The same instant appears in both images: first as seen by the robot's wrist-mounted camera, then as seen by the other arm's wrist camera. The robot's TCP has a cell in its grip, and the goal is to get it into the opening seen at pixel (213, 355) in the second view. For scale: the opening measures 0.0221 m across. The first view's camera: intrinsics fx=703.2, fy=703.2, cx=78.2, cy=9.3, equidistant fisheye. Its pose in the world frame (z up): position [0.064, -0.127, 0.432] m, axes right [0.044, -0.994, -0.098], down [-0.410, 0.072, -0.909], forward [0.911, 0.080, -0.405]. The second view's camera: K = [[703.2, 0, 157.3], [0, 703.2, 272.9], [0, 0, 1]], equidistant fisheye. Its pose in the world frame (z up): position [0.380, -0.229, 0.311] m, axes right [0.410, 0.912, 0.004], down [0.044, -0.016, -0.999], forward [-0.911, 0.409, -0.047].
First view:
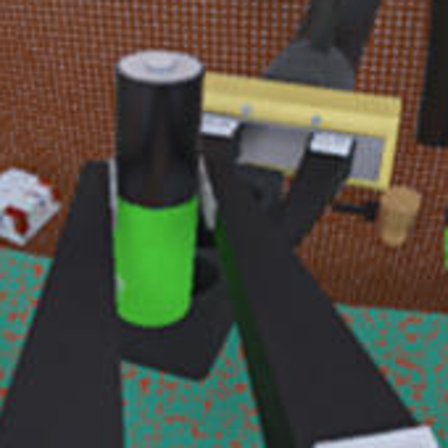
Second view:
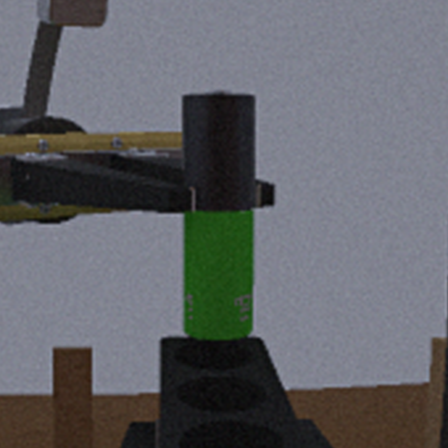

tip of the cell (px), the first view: (151, 301)
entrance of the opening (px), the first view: (182, 273)
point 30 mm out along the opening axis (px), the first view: (188, 186)
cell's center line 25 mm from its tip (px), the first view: (154, 228)
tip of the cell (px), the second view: (217, 330)
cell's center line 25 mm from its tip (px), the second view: (218, 248)
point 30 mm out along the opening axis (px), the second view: (215, 249)
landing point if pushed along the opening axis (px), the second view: (217, 334)
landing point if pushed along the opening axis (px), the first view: (150, 305)
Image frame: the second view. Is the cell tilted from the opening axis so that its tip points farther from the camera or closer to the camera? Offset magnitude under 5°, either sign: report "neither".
neither
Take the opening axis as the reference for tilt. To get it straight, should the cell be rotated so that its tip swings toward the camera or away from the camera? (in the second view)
Away from the camera
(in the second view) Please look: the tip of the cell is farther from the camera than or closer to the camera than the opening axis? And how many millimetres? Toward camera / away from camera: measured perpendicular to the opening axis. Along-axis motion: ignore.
18.0 mm farther
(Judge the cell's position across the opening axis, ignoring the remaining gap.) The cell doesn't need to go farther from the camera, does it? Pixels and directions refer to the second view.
No, it doesn't.
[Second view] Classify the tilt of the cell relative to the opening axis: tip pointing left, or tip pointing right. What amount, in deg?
1° right
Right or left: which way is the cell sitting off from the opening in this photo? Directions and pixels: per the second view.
right
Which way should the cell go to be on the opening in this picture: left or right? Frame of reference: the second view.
left
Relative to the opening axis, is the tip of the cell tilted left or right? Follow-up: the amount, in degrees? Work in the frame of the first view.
0°
